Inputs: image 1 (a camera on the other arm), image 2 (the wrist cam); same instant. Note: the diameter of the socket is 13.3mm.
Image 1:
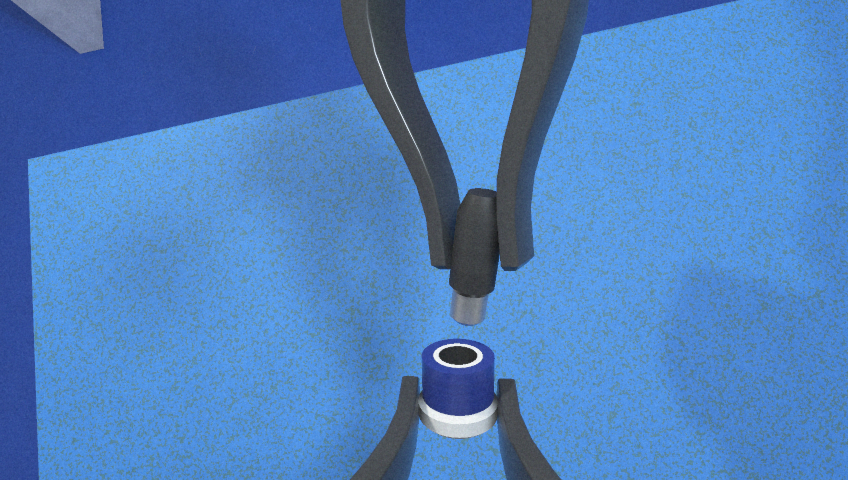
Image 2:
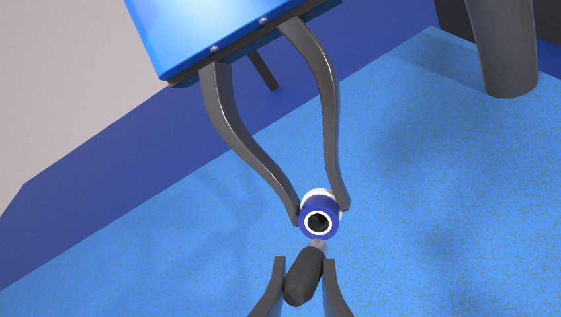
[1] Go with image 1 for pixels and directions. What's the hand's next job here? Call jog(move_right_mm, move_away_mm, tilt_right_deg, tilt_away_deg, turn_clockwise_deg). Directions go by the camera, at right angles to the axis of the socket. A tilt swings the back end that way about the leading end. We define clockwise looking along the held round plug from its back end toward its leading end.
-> jog(-3.0, -10.7, -6, 6, 0)
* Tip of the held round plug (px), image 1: [466, 319]
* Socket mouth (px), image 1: [458, 355]
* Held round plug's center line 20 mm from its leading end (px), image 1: [473, 268]
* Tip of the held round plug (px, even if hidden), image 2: [319, 246]
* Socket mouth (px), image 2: [318, 223]
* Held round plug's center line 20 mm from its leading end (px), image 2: [309, 265]
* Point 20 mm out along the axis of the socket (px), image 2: [314, 241]
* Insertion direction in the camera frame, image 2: [0.22, -0.31, 0.93]
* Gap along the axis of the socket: 8.3 mm
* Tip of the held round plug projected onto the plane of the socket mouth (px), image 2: [320, 239]
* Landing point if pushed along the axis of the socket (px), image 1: [466, 340]

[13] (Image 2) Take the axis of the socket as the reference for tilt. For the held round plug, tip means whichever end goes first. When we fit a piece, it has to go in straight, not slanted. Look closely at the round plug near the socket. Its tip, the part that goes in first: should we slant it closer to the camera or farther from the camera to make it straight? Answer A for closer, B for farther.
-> A

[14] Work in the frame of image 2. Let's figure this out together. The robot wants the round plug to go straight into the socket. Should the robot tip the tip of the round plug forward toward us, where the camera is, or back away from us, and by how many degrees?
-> Forward toward us, 2 degrees.

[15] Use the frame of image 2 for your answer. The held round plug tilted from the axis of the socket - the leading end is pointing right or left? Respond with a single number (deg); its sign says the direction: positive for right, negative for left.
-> 9

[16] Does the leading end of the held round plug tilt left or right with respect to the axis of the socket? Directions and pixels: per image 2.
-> Right
